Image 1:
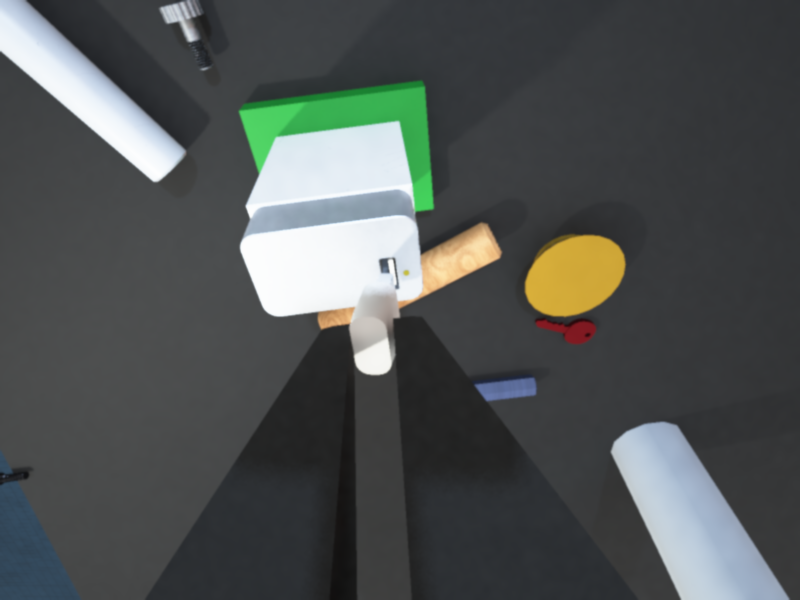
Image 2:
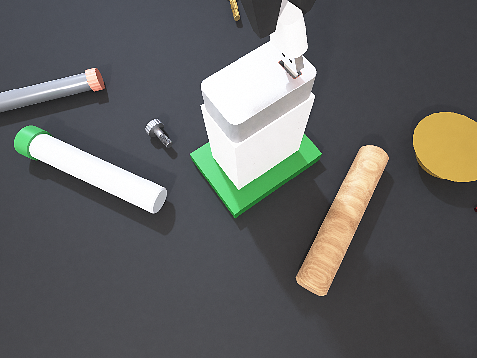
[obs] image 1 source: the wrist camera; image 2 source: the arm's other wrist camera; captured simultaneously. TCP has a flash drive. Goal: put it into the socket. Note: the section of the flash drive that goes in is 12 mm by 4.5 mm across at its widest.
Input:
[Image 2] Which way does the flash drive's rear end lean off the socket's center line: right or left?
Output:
left
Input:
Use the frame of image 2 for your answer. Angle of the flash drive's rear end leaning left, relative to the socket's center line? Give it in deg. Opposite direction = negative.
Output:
+14
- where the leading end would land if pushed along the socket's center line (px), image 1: [387, 280]
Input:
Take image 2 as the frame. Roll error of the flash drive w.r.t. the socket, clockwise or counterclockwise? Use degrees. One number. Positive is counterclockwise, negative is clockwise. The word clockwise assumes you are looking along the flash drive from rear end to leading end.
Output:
0
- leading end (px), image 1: [388, 290]
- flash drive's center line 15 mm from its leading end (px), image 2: [288, 39]
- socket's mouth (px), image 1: [389, 274]
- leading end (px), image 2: [292, 63]
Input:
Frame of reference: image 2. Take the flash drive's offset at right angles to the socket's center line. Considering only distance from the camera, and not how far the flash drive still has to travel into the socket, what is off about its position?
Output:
It is too close to the camera
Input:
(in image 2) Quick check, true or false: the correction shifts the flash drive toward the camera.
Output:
False
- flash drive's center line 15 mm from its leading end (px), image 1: [380, 316]
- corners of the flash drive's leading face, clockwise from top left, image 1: [378, 273], [393, 272], [397, 307], [383, 307]
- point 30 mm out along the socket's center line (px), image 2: [298, 17]
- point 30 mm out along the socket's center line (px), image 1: [395, 340]
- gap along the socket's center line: 5.5 mm
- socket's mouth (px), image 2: [290, 67]
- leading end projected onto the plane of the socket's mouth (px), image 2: [291, 71]
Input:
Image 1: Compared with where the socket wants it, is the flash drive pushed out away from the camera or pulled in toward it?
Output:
Pushed out
